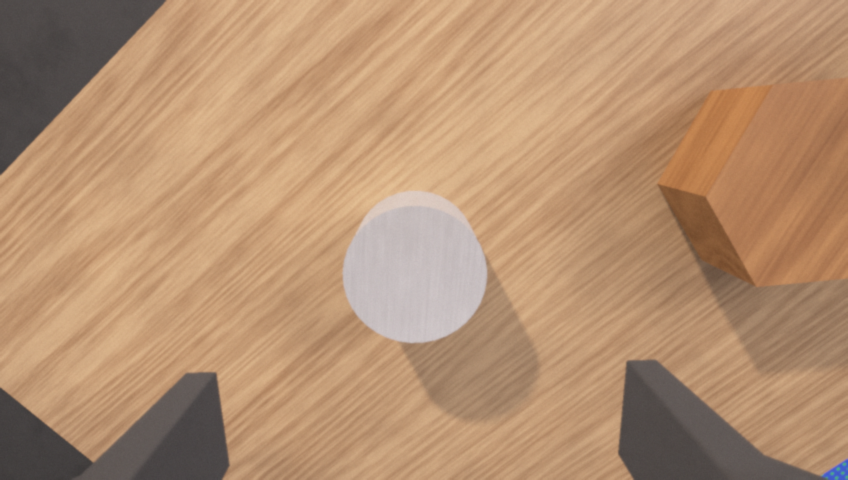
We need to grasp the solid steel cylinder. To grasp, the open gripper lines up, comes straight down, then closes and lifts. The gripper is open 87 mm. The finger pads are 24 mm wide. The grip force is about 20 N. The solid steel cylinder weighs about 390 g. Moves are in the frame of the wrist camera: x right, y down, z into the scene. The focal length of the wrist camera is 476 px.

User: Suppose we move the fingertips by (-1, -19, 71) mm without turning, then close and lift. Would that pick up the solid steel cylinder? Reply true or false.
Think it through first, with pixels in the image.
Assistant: Open fingertips: (303, 296) and (540, 290)
Their height above the table: 9 mm
Way in: clear.
The fingers overlap it by 22 mm from their tips.
Width at the pads: 44 mm
Once gripped, the pads press on it about 10° from head-on.
Weight: about 390 g
Center of mass: (415, 262), 14 mm horizontally from the middle of where it's gripped
The pads can hold that.
Answer: true
